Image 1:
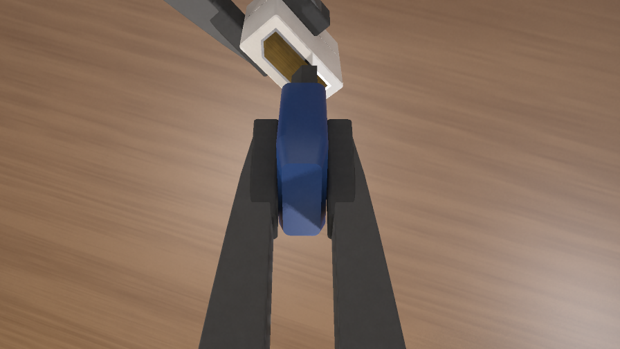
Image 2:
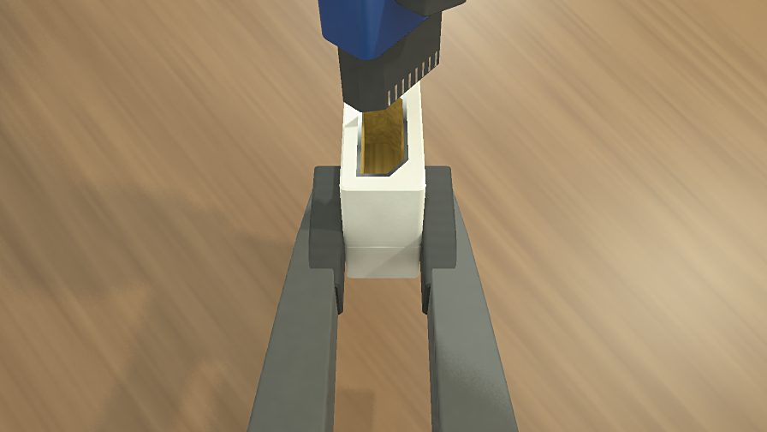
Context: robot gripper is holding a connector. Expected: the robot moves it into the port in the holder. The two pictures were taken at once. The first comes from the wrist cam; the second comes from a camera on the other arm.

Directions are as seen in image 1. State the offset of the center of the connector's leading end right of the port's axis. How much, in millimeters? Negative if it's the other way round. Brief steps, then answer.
Leading end at (304, 100), port at (292, 67)
Gap along the axis ≈ 4.8 mm
Pushed straight in, it lands at (304, 91)
Its miss has a component of 11.1 px right
Scale that way ≈ 3.37 px/mm
Offset = 11.1 / 3.37 = 3.3 mm
=> 3.3
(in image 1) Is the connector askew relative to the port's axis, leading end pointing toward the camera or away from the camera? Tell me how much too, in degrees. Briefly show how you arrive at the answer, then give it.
If it were straight, the connector would be seen about 32° from end-on
It's seen about 29° from end-on
Its back end leans 32 - 29 = 3° toward the camera, so its leading end points away from the camera
=> away, 3 deg
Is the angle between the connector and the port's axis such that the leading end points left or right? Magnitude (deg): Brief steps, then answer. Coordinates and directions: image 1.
Leading end at (304, 100)
30 mm back along its center line: (302, 158)
If it were straight, that would be at (305, 164)
The difference has a component of 2.8 px left
At about 4.0 px/mm, that's 2.8 / 4.0 = 0.7 mm
Its back end leans asin(0.7 / 30) = 1° that way, so its leading end points right
=> right, 1 deg
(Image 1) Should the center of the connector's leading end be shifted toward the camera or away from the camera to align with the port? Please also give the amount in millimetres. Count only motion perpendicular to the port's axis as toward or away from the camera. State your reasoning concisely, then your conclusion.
Image 1: leading end at (304, 100), port at (292, 67)
Image 2: leading end at (397, 78), port at (382, 128)
Let g be the gap along the axis, d the offset away from image 1's camera, and s the offset to the right in image 1
s ≈ 3.3 mm
In image 1 it looks 9.4 mm out along the axis: 0.48 g + 0.88 d - 0.02 s = 9.4
In image 2 it looks 9.2 mm out along the axis: 0.73 g + 0.52 d + 0.45 s = 9.2
Solving: g = 4.8 mm, d = 8.2 mm
=> toward, 8.2 mm
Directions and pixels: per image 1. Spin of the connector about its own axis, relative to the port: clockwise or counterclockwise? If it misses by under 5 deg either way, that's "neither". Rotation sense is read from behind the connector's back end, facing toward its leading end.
clockwise
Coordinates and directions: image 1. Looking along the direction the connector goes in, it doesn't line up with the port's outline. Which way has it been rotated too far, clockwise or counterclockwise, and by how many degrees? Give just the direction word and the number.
clockwise 41
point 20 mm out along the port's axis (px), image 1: (292, 104)
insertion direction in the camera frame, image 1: [-0.02, -0.64, 0.76]
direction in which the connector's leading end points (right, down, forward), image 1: [0.00, -0.59, 0.81]
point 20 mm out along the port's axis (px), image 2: (382, 37)
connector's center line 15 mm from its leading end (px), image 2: (397, 12)
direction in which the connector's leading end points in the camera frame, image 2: [0.03, 0.58, 0.81]
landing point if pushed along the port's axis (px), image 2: (397, 98)
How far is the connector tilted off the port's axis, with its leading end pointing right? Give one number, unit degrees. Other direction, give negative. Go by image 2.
1
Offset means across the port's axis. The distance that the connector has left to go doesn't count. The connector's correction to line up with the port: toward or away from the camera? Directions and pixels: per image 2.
Toward
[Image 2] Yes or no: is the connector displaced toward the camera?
No
